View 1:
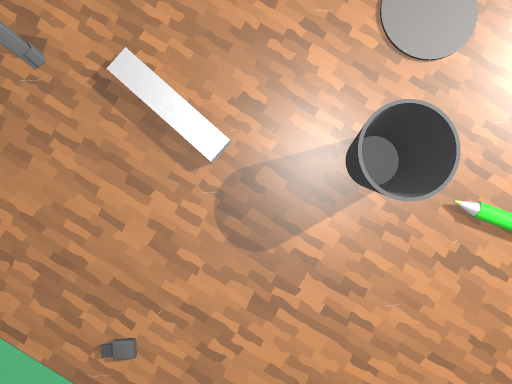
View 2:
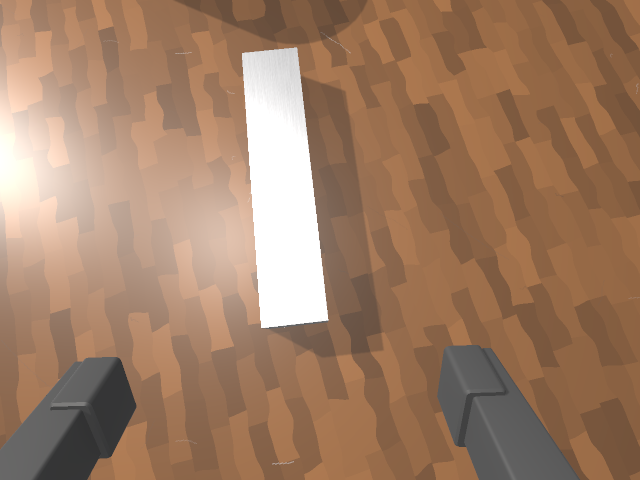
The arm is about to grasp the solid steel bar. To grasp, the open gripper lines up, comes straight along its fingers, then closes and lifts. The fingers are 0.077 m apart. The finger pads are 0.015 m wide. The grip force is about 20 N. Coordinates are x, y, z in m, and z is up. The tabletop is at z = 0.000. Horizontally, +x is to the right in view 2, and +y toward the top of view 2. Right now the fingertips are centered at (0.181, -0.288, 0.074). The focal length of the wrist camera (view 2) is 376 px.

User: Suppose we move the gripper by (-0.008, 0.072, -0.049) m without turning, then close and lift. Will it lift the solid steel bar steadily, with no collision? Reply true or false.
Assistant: false

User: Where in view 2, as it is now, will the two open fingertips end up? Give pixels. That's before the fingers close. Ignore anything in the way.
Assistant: (190, 187) and (372, 180)

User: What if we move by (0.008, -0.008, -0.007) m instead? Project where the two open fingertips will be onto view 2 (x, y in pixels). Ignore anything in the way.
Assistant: (169, 412) and (464, 402)

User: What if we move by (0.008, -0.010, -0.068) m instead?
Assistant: (228, 388) and (412, 382)
